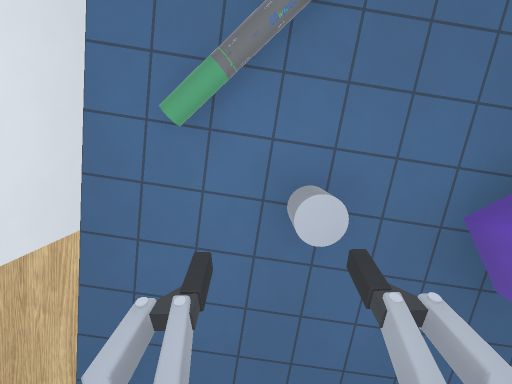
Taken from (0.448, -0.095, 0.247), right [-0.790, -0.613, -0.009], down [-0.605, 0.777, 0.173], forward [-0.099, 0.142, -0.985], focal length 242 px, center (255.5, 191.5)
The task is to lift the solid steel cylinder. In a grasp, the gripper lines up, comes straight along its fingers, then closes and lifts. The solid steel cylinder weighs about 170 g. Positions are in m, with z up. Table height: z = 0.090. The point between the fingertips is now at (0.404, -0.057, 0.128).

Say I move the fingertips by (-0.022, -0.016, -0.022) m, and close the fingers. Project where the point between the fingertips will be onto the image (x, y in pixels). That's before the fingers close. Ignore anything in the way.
(320, 244)

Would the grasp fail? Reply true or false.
true
